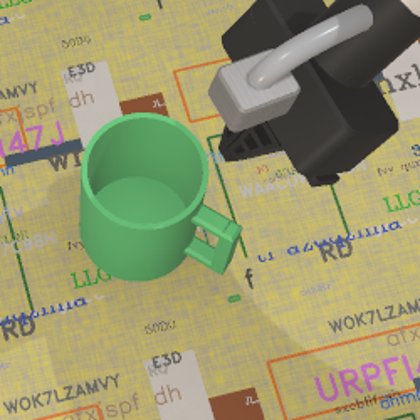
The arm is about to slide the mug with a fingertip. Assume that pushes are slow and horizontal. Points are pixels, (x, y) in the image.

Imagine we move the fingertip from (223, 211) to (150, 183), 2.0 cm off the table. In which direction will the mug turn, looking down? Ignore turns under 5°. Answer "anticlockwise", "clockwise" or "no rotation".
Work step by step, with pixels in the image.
In the image, it goes mostly left.
The center of mass is at (148, 208). Projected to the push's height, it's at (146, 220).
The push's line passes above the center of mass.
Pushing left, above the center of mass, turns it counterclockwise.
Answer: anticlockwise
